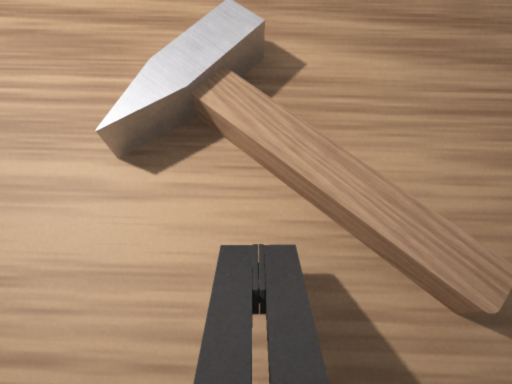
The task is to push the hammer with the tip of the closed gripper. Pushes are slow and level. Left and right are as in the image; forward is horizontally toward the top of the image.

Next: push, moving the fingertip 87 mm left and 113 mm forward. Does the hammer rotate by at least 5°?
Yes
